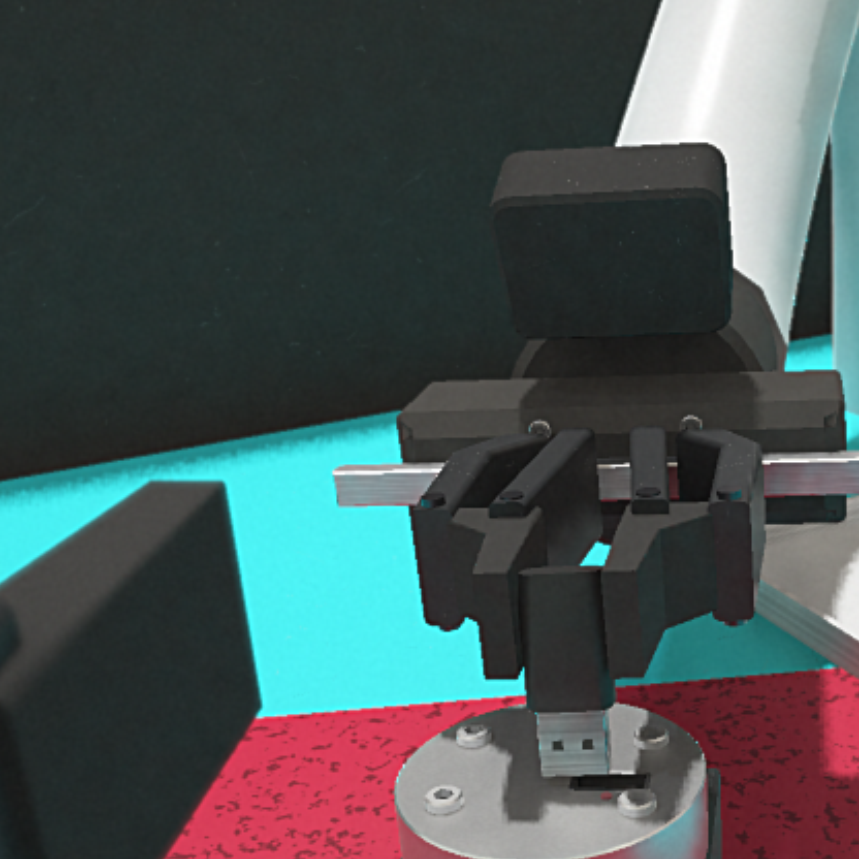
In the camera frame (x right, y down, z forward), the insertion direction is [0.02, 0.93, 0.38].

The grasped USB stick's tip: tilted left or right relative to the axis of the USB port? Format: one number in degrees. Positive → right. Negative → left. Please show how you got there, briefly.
Tip at (577, 772)
30 mm back along its center line: (563, 606)
If it were straight, that would be at (566, 617)
The difference has a component of 2.4 px left
At about 5.9 px/mm, that's 2.4 / 5.9 = 0.4 mm
Its top leans asin(0.4 / 30) = 1° that way, so its tip points right
=> 1
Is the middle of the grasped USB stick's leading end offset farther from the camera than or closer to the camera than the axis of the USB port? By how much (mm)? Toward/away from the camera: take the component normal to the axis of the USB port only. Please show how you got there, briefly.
Tip at (577, 772), USB port at (610, 781)
Gap along the axis ≈ 1.8 mm
Pushed straight in, it lands at (577, 781)
Its miss has a component of 2.5 px farther from the camera
Scale that way ≈ 2.96 px/mm
Offset = 2.5 / 2.96 = 0.8 mm
=> farther, 0.8 mm
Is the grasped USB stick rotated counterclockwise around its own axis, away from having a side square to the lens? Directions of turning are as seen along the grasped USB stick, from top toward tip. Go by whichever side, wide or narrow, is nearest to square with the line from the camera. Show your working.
Across its tip, its midline runs from (543, 773) to (610, 771)
Square to the camera, that would run from (543, 775) to (611, 769)
So it's rolled about 11° clockwise
=> no
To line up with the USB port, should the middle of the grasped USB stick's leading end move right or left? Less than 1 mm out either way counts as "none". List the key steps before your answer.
Tip at (577, 772), USB port at (610, 781)
Gap along the axis ≈ 1.8 mm
Pushed straight in, it lands at (577, 781)
Its miss has a component of 32.3 px left
Scale that way ≈ 5.67 px/mm
Offset = 32.3 / 5.67 = 5.7 mm
=> right
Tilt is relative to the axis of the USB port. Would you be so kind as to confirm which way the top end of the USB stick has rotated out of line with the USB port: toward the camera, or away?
Away
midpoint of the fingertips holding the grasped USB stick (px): (558, 626)
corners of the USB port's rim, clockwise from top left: (577, 773), (646, 774), (643, 789), (573, 788)
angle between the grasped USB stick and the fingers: 78 deg
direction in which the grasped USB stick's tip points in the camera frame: [0.06, 0.98, 0.17]
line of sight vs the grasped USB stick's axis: 72 deg
